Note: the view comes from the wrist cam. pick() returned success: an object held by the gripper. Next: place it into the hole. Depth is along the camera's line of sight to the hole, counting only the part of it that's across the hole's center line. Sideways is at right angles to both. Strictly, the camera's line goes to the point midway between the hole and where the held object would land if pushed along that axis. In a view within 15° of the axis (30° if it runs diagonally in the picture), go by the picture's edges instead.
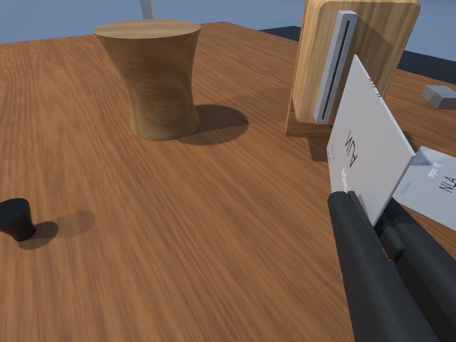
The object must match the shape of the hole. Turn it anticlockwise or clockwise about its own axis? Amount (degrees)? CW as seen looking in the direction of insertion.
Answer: 0 degrees
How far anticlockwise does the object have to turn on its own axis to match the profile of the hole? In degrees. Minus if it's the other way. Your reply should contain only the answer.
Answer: 0
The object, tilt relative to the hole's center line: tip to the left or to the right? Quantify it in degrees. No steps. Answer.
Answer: 5 degrees right
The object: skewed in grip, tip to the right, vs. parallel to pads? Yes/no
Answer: yes
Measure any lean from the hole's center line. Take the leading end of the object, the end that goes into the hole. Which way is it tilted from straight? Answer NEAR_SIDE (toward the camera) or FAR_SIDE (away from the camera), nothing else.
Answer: FAR_SIDE
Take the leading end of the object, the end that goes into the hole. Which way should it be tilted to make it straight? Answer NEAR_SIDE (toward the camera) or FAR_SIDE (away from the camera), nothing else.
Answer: NEAR_SIDE
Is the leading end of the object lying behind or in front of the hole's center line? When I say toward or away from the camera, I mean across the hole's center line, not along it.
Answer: behind
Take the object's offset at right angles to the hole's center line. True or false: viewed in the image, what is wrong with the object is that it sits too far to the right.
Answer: False
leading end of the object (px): (339, 107)
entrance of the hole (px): (334, 76)
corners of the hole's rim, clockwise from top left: (347, 22), (349, 23), (324, 118), (321, 118)
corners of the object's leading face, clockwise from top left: (353, 57), (355, 57), (328, 146), (327, 146)
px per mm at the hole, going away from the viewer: 1.6
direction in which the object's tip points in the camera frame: [0.23, -0.62, 0.75]
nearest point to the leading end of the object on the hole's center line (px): (340, 86)
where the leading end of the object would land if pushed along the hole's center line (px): (334, 96)
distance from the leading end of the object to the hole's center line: 12 mm
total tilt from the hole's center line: 6 degrees
